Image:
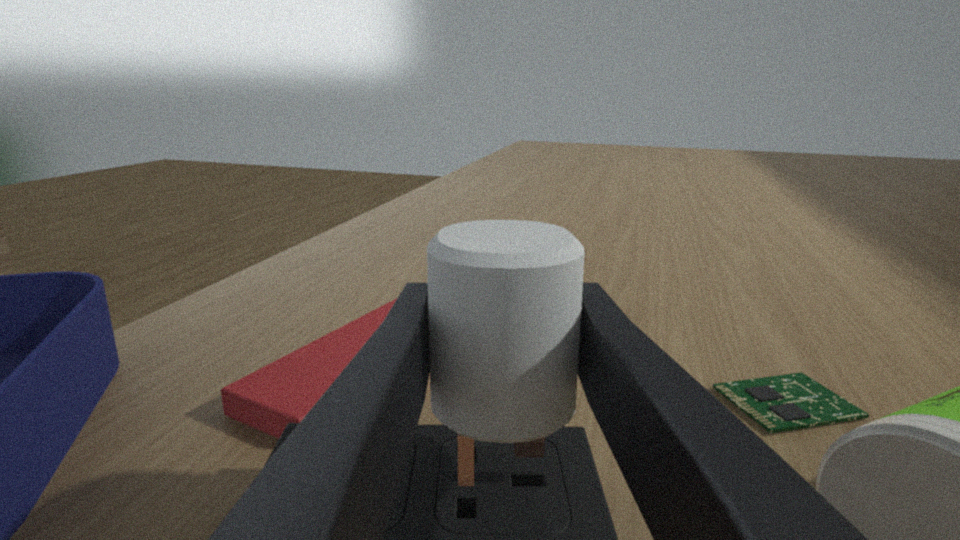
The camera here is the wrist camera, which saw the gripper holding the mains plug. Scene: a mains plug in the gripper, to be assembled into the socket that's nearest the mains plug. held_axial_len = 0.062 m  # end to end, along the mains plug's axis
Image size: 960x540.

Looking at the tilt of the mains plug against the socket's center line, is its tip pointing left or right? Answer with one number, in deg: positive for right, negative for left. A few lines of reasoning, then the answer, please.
Tip at (501, 454)
50 mm back along its center line: (504, 281)
If it were straight, that would be at (507, 284)
The difference has a component of 3.0 px left
At about 4.0 px/mm, that's 3.0 / 4.0 = 0.8 mm
Its top leans asin(0.8 / 50) = 1° that way, so its tip points right
Answer: 1
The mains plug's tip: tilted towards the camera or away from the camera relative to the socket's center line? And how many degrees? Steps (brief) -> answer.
If it were straight, the mains plug would be seen about 53° from end-on
It's seen about 55° from end-on
Its top leans 55 - 53 = 2° away from the camera, so its tip points towards the camera
Answer: towards, 2 deg
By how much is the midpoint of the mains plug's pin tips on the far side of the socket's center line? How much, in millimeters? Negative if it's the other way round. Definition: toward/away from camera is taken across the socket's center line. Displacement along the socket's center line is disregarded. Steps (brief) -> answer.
Tip at (501, 454), socket at (500, 478)
Gap along the axis ≈ 7.8 mm
Pushed straight in, it lands at (500, 477)
Its miss has a component of 1.2 px away from the camera
Scale that way ≈ 2.39 px/mm
Offset = 1.2 / 2.39 = 0.5 mm
Answer: 0.5
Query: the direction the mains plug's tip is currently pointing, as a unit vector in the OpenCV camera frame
[0.00, 0.96, 0.28]
